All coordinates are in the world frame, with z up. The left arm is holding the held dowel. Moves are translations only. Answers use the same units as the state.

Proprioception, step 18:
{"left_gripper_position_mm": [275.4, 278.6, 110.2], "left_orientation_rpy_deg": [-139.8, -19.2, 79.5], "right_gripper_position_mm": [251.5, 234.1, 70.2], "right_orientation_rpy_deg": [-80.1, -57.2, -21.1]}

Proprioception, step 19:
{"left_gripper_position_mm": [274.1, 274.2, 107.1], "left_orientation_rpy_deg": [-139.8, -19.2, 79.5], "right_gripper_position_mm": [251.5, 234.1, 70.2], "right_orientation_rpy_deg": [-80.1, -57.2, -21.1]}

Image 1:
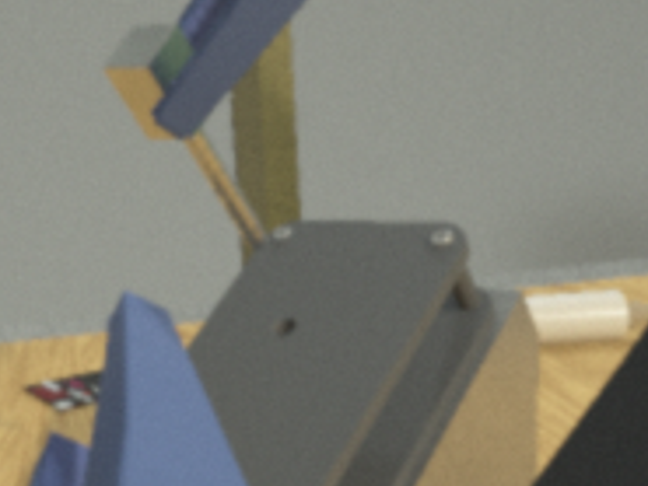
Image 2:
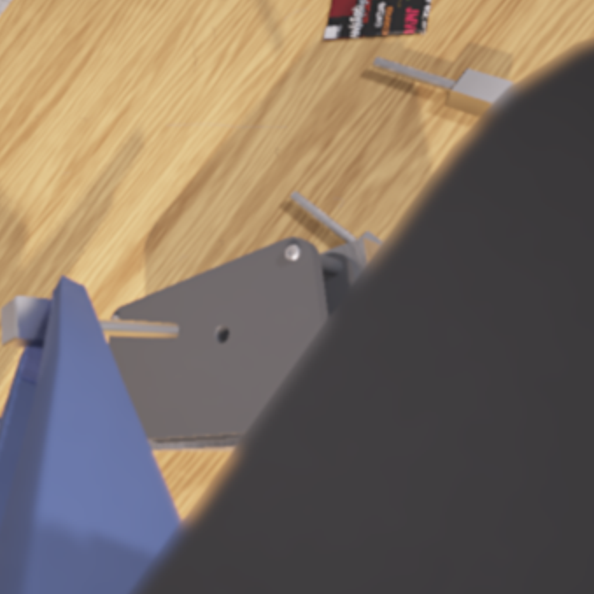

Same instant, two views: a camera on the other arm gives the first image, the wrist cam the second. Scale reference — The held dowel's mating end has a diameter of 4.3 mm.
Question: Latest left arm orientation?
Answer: [-139.8, -19.2, 79.5]
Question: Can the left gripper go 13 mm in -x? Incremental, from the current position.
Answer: [-13.0, 0.0, 0.0]
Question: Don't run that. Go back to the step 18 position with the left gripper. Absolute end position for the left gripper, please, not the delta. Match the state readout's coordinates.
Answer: [275.4, 278.6, 110.2]
